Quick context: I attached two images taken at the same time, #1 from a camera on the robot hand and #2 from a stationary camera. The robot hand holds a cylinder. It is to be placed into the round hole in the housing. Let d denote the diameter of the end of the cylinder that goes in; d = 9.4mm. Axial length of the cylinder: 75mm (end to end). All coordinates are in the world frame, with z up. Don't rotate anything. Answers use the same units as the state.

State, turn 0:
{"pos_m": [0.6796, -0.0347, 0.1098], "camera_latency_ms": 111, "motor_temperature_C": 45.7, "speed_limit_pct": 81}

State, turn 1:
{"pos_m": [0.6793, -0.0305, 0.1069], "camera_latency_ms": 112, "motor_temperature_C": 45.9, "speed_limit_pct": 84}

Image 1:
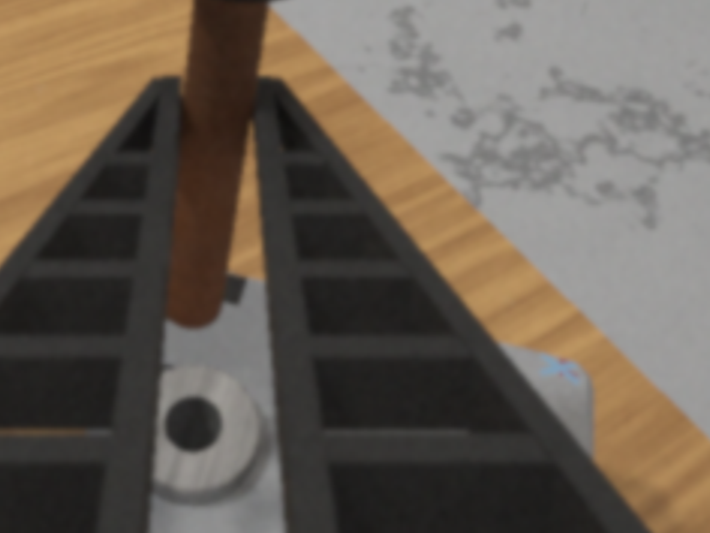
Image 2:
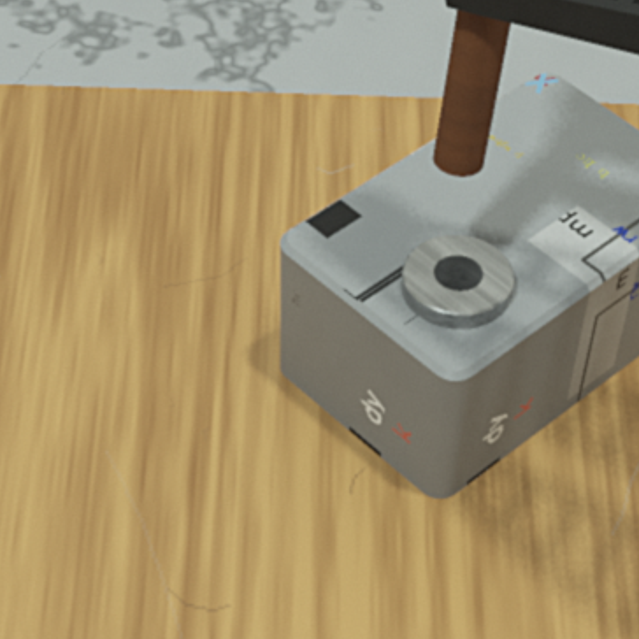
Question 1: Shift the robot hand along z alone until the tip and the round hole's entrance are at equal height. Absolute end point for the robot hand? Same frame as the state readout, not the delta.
[0.6793, -0.0305, 0.0799]
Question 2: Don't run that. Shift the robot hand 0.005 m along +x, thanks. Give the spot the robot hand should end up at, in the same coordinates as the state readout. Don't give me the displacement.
[0.6843, -0.0305, 0.1069]
